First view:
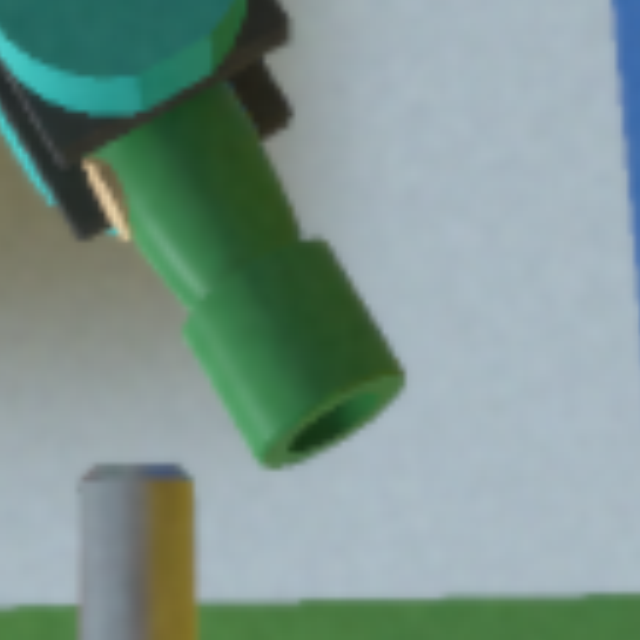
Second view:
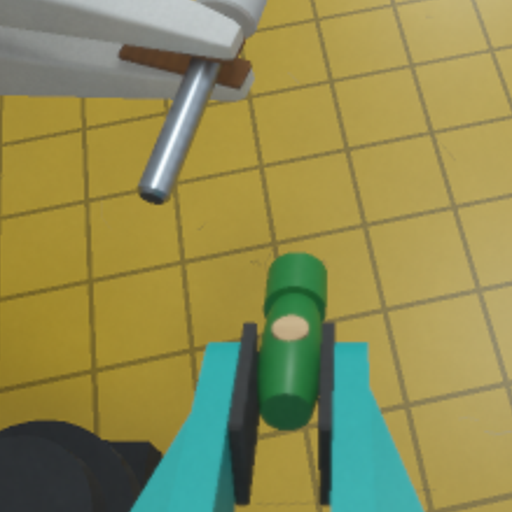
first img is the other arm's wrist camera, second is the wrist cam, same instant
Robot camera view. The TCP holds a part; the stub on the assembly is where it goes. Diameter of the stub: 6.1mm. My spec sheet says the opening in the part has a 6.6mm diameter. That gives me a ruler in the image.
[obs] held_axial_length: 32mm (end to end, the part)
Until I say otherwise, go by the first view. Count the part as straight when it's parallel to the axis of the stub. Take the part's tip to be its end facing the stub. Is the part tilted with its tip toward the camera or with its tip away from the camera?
It's tilted 14° with its tip toward the camera.
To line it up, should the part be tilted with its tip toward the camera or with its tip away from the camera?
Tilt it 14° with its tip away from the camera.
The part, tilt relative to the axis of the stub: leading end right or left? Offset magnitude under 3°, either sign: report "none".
right
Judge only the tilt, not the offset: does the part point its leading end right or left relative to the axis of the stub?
right
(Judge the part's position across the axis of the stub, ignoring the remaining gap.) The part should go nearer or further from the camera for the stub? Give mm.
Nearer, 27 mm.
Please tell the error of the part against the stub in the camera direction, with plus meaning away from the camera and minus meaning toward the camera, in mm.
+27 mm
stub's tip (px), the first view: (136, 465)
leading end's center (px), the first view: (334, 423)
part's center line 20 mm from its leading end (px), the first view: (176, 156)
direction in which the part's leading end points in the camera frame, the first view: [0.49, 0.86, -0.10]
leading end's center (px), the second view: (297, 274)
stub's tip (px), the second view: (151, 198)
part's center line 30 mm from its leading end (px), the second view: (287, 400)
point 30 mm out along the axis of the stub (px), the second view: (84, 363)
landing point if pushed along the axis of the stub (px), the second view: (303, 256)
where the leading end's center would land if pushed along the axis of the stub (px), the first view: (334, 482)
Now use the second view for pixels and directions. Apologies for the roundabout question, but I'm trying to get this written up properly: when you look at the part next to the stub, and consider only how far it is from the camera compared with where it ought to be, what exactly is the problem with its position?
It's too far from the camera
